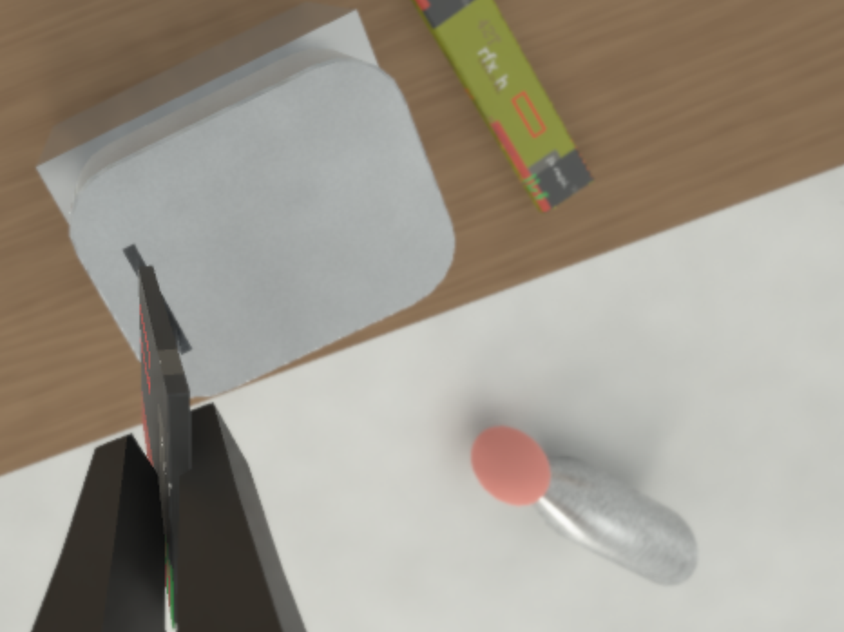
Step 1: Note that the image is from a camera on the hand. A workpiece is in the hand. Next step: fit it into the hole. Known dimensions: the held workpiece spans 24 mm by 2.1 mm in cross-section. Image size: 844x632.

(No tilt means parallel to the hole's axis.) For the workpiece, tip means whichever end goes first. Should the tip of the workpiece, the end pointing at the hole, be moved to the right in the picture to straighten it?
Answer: Yes

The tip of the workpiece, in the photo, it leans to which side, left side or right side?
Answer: left

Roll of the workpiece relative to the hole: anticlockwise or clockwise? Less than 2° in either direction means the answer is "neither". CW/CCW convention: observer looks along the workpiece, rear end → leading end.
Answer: clockwise

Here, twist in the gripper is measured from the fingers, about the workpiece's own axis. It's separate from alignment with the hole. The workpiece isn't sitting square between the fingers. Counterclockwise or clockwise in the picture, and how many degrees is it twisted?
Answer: Clockwise, 25°

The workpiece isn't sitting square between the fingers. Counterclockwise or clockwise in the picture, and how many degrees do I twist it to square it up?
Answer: Counterclockwise, 25°

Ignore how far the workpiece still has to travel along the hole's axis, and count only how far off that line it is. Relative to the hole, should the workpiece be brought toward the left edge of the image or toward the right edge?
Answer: It should be brought toward the right edge.

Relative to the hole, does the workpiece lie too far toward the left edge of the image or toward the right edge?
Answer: It lies too far toward the left edge.

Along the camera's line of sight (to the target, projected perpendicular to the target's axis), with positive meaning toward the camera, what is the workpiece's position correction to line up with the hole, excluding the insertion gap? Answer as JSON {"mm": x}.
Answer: {"mm": -5.7}

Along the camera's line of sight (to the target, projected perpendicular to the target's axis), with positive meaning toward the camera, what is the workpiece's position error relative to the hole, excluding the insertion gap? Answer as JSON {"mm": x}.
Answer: {"mm": 5.7}

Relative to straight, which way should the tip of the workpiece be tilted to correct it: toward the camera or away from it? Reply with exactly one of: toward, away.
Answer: toward

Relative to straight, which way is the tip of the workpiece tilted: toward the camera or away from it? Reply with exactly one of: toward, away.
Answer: away

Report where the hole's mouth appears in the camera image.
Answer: (158, 301)

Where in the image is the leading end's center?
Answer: (147, 345)

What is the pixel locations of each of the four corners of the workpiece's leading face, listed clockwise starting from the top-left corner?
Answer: (138, 265), (152, 264), (156, 421), (142, 422)

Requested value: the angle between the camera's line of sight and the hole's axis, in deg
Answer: 31

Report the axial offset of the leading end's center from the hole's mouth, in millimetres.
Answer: 21.0

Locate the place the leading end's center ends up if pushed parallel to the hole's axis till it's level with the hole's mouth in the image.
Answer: (142, 274)
